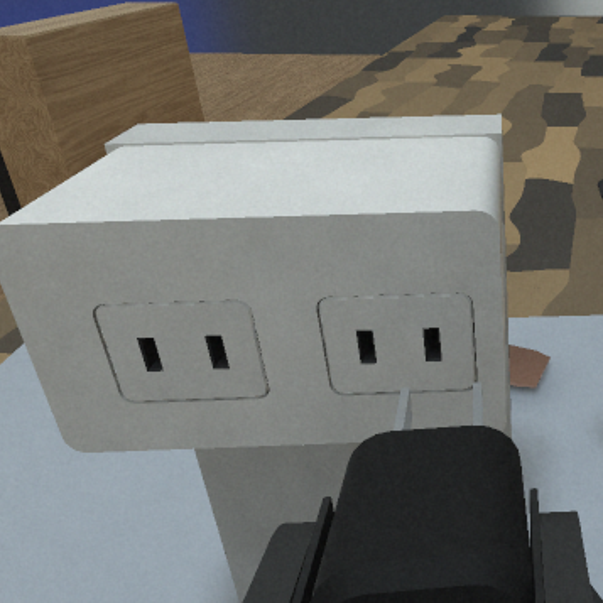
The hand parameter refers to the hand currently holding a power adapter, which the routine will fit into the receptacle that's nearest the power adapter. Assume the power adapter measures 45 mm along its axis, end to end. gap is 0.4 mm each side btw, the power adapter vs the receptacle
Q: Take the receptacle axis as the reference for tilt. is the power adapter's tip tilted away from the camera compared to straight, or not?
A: yes
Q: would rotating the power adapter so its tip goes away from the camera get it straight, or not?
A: no
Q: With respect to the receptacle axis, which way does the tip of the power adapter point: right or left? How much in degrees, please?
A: 1 deg left
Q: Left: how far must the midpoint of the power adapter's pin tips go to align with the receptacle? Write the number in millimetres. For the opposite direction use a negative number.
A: 9.6
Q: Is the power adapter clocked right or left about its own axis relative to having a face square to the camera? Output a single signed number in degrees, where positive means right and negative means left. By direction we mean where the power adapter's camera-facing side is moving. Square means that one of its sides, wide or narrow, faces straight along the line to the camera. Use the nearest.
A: -7
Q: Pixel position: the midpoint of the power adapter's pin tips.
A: [442, 399]
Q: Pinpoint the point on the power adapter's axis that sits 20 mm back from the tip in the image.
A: [436, 481]
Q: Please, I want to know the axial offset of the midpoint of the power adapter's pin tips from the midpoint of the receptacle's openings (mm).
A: 11.0
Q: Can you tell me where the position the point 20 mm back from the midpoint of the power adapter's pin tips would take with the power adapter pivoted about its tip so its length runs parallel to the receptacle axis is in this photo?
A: [431, 495]
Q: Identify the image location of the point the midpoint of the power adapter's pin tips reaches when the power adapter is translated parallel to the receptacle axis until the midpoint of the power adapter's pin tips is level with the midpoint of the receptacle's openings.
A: [447, 358]
